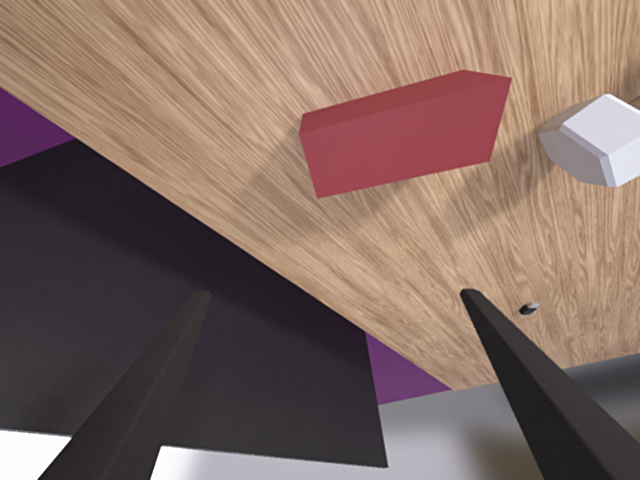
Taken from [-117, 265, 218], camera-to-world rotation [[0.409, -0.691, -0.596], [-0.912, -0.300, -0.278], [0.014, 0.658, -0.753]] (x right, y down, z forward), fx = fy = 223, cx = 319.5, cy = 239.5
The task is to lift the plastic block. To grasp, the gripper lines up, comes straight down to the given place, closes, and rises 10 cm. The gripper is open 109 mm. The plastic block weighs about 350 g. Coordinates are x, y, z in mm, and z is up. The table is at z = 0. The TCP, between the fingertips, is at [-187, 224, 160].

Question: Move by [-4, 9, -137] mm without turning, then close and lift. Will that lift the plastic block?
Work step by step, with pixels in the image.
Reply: Open fingertips: [253, 165] and [375, 164]
Their height above the table: 22 mm
Way in: a finger hits the plastic block at [390, 180].
Answer: No.

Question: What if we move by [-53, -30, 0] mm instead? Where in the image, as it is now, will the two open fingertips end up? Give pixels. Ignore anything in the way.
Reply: [252, 352] and [429, 350]

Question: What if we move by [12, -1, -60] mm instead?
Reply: [250, 200] and [429, 200]
